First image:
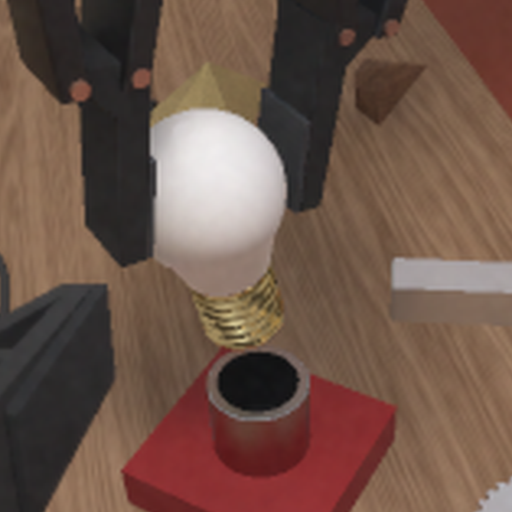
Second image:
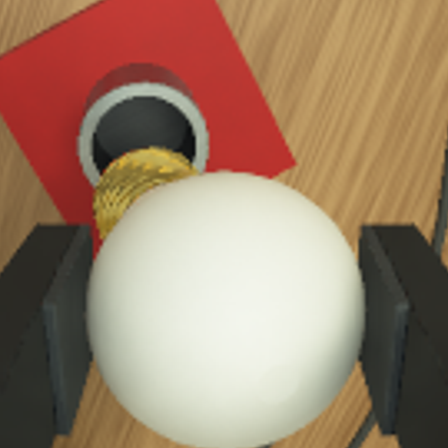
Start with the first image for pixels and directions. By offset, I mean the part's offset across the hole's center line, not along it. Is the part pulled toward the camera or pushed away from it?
pushed
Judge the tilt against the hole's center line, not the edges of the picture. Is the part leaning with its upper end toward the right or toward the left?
Its upper end is leaning toward the left.
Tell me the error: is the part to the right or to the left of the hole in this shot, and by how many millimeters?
To the left, 2.8 millimeters
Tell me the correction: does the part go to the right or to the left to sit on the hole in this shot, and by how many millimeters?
To the right, 2.8 millimeters
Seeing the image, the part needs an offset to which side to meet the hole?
The right
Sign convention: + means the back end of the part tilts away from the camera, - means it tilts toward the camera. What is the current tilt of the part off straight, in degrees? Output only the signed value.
-5
